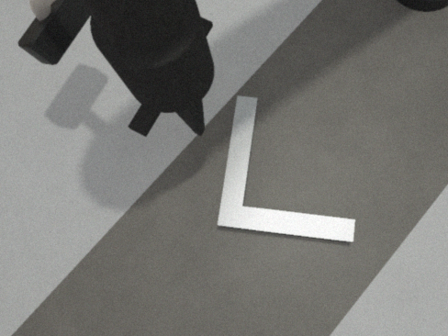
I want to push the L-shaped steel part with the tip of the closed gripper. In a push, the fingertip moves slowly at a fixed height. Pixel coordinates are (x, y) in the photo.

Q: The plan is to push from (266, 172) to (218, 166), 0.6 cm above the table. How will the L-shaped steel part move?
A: It slides, and turns counterclockwise by about 10° (seen from above).
